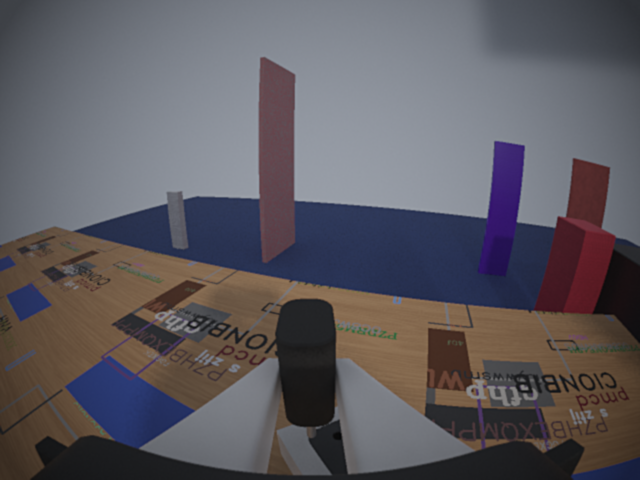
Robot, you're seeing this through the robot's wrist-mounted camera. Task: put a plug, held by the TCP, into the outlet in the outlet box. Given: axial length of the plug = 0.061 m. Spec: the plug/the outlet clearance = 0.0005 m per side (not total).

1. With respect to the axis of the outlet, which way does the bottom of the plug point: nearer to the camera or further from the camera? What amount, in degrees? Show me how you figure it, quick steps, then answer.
If it were straight, the plug would be seen about 36° from end-on
It's seen about 38° from end-on
Its back end leans 38 - 36 = 2° further from the camera, so its bottom points nearer to the camera
Answer: nearer, 2°
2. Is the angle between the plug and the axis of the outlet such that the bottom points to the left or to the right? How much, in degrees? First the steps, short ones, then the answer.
Bottom at (311, 419)
50 mm back along its center line: (307, 341)
If it were straight, that would be at (309, 344)
The difference has a component of 3.3 px to the left
At about 2.58 px/mm, that's 3.3 / 2.58 = 1.3 mm
Its back end leans asin(1.3 / 50) = 1° that way, so its bottom points to the right
Answer: right, 1°
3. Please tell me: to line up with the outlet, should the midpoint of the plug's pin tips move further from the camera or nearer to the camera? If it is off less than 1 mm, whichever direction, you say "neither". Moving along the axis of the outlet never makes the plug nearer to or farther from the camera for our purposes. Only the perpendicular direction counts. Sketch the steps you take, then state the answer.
Bottom at (311, 419), outlet at (347, 447)
Gap along the axis ≈ 19.4 mm
Pushed straight in, it lands at (312, 439)
Its miss has a component of 6.8 px further from the camera
Scale that way ≈ 1.49 px/mm
Offset = 6.8 / 1.49 = 4.6 mm
Answer: nearer
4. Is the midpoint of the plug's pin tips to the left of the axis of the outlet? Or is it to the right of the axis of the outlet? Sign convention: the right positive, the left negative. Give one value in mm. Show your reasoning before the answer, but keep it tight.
Bottom at (311, 419), outlet at (347, 447)
Gap along the axis ≈ 19.4 mm
Pushed straight in, it lands at (312, 439)
Its miss has a component of 36.1 px to the left
Scale that way ≈ 1.91 px/mm
Offset = 36.1 / 1.91 = 18.9 mm
Answer: -18.9
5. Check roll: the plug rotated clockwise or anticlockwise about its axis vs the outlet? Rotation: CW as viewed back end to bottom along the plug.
clockwise
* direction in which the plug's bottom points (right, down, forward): [0.01, 0.97, 0.26]
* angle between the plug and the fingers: 74°
